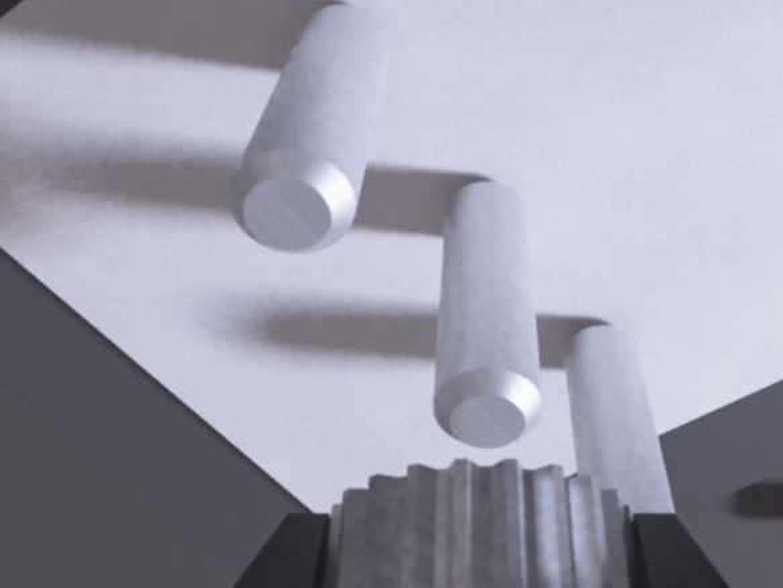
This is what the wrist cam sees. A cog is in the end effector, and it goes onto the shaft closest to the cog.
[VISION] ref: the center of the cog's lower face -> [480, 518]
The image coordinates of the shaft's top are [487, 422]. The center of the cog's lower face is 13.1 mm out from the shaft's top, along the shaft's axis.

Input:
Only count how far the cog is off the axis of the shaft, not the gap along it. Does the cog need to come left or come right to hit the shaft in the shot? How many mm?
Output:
Right, 1 mm
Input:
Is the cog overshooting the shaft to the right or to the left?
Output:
left
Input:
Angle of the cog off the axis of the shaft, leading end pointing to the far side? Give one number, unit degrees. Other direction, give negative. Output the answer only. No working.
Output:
-17
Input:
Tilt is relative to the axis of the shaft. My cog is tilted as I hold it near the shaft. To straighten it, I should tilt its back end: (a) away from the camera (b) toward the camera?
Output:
b
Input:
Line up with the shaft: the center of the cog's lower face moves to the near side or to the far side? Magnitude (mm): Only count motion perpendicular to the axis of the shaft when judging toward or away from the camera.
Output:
far side, 1 mm
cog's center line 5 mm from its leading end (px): [480, 574]
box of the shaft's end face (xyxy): [449, 395, 525, 449]
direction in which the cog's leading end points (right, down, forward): [-0.01, -0.71, 0.71]
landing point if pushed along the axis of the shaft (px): [480, 414]
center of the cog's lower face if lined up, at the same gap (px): [488, 527]
